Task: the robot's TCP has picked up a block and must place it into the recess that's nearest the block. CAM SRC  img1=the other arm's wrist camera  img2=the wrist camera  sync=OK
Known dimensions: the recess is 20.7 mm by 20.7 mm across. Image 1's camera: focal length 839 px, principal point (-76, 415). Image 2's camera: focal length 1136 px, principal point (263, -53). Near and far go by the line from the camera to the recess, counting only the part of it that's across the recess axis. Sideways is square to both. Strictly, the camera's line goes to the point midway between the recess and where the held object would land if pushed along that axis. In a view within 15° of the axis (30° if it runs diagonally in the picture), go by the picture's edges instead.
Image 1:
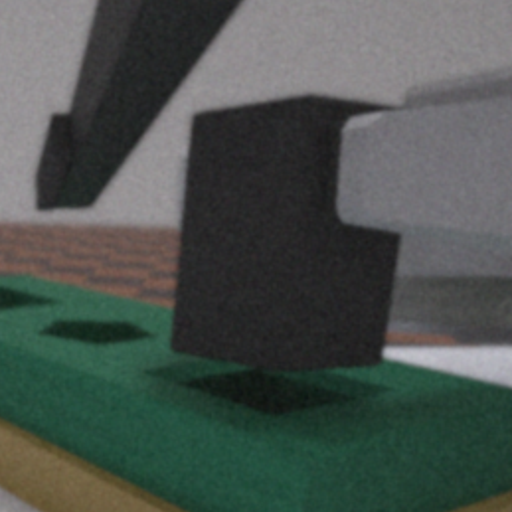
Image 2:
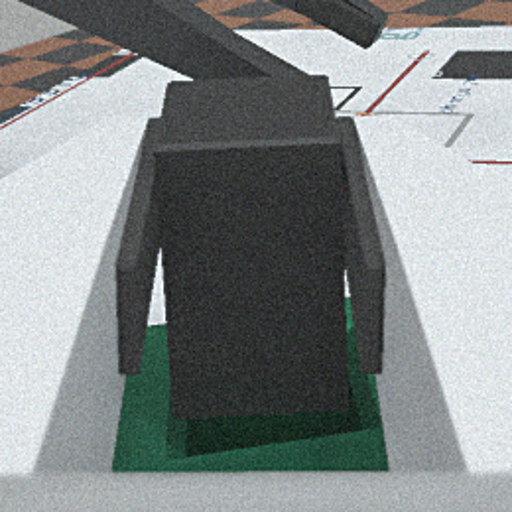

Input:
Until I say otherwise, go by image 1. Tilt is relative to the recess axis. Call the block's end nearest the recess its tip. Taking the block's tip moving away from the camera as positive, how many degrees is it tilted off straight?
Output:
-6.5°
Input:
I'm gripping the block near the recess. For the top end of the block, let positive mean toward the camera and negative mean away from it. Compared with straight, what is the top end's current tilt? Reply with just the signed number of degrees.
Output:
-6.5
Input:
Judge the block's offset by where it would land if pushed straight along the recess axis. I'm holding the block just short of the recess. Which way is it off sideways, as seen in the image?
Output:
Right.
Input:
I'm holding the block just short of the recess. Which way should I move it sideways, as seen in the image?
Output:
Left.
